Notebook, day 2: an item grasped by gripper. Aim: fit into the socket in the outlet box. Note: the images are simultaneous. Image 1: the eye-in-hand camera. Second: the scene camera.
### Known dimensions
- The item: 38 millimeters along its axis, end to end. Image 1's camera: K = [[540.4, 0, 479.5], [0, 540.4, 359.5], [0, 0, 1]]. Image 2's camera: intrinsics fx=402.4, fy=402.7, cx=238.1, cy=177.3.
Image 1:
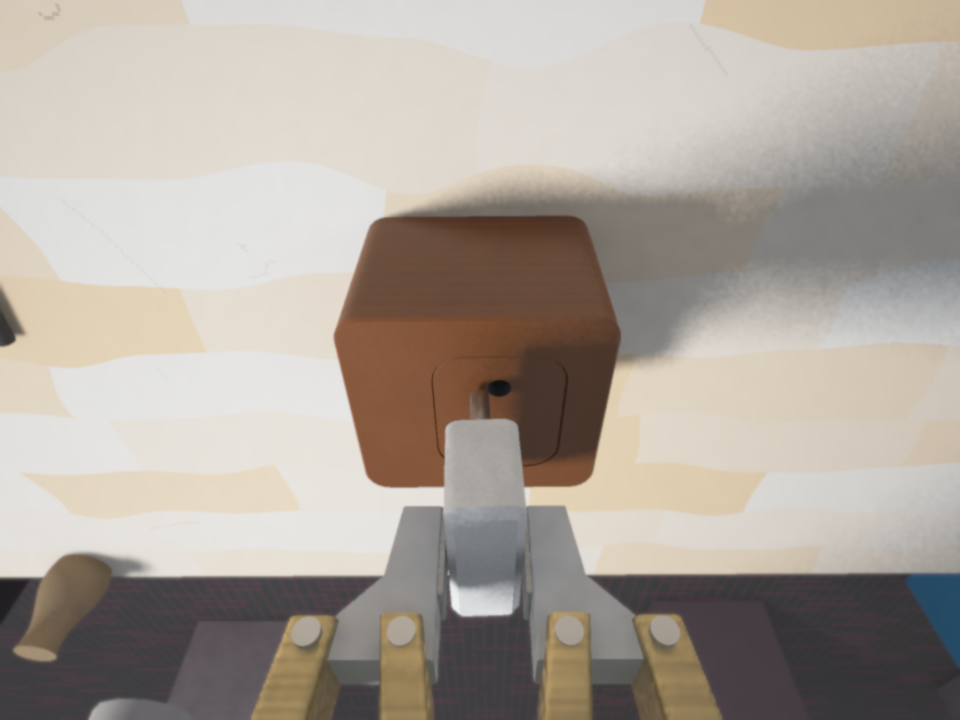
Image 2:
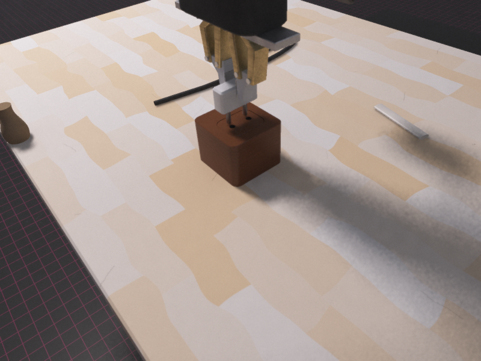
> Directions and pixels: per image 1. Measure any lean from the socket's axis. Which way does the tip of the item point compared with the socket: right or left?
Left

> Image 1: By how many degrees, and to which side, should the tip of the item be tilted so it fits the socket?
2° to the right

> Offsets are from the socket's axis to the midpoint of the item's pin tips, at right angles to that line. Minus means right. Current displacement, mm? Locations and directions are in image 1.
4.6 mm
